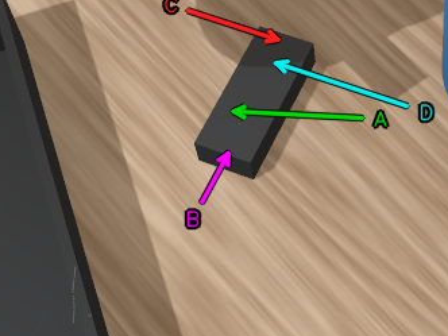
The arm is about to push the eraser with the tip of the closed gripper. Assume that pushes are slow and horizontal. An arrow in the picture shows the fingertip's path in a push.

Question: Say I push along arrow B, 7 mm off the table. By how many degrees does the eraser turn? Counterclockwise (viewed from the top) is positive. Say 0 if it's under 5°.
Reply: 0

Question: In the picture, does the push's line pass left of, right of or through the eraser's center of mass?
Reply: Through it

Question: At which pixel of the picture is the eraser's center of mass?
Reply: [256, 101]

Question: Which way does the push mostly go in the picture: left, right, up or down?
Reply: up
